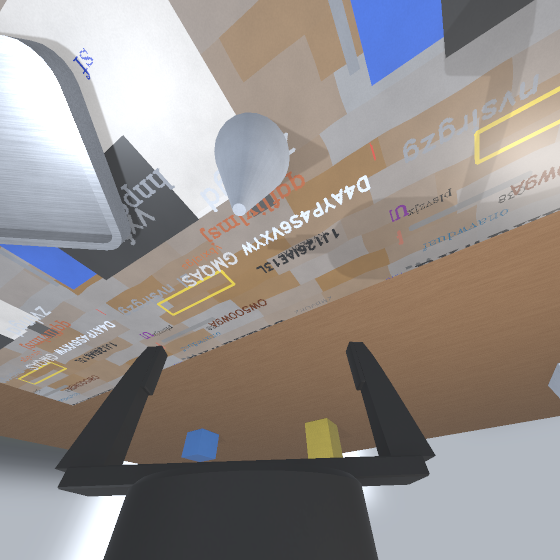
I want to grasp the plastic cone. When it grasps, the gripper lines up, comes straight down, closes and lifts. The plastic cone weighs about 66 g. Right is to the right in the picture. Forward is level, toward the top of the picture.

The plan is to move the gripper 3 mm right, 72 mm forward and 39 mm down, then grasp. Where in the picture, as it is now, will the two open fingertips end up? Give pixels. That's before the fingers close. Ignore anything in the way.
(151, 195) and (362, 195)

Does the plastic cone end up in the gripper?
Yes

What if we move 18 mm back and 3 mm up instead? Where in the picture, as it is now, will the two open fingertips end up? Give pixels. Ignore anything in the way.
(173, 371) and (342, 367)

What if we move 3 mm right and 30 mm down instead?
(186, 309) and (340, 306)

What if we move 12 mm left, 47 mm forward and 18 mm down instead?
(120, 264) and (331, 261)

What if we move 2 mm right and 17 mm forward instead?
(159, 331) and (357, 328)

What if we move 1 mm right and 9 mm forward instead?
(161, 341) and (351, 337)

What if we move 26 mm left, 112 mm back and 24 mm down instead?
(186, 393) and (292, 390)

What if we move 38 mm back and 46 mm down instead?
(200, 326) and (324, 324)

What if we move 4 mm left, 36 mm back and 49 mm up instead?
(145, 477) and (348, 470)
